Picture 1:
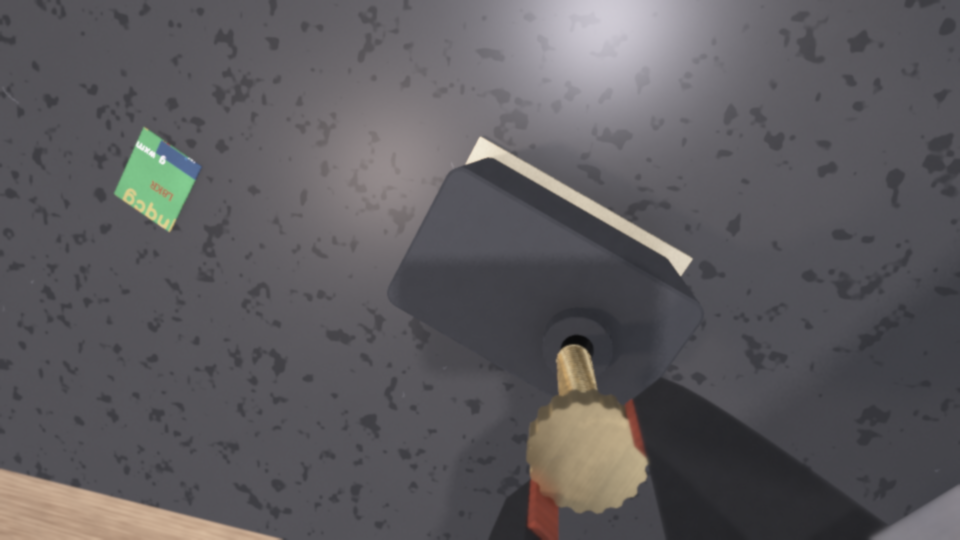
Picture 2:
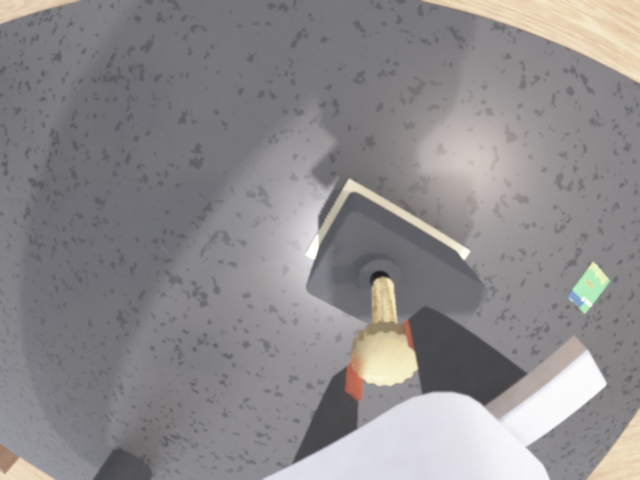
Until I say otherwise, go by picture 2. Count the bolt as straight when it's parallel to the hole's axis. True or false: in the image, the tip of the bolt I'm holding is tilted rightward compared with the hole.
True
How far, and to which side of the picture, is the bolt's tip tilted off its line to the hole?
3.2° to the right
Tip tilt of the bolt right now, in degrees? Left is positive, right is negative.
-3.2°
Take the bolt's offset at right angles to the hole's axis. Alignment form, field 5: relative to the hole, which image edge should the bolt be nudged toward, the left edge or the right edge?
Left edge
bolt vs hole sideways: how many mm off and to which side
1 mm, right
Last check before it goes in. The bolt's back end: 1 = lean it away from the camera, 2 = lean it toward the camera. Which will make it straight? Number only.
2
